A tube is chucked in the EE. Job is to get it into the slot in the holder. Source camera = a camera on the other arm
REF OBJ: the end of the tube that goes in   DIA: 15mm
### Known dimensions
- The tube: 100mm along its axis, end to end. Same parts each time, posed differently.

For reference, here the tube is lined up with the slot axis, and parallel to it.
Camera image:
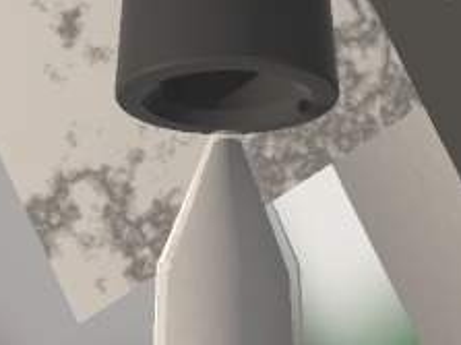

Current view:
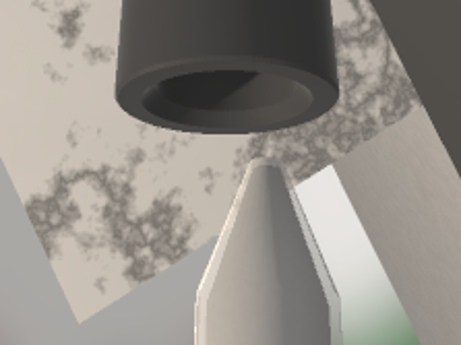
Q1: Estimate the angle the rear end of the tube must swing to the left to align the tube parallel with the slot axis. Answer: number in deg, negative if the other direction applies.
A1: -2

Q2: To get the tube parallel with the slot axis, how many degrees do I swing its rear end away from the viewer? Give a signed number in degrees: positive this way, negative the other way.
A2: +1

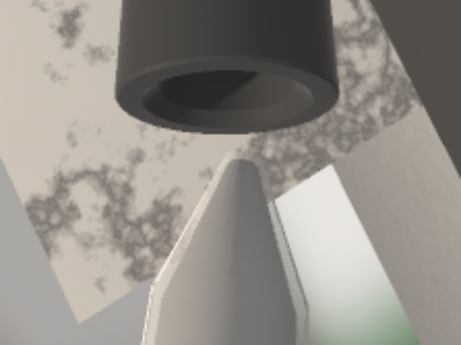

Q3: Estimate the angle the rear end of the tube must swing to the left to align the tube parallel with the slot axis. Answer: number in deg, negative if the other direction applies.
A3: -7

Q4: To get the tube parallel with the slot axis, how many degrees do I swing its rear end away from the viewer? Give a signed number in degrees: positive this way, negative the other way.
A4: +7

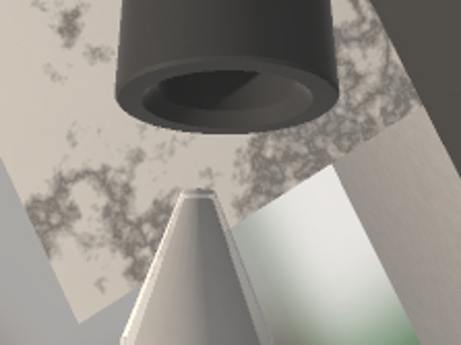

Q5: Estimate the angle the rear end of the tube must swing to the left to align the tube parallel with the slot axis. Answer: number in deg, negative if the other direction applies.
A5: 0

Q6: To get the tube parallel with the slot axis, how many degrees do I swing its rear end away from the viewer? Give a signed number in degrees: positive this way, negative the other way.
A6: -1
